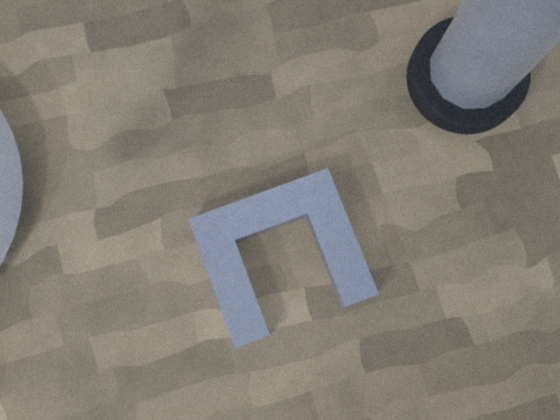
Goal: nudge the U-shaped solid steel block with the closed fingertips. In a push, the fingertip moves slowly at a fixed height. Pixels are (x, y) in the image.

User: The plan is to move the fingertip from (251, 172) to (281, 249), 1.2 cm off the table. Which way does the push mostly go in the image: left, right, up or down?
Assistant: down

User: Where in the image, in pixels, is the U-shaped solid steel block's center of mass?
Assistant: (278, 247)

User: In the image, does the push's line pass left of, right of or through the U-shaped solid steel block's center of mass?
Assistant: Through it

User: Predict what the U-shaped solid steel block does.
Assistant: It slides along with almost no turn.
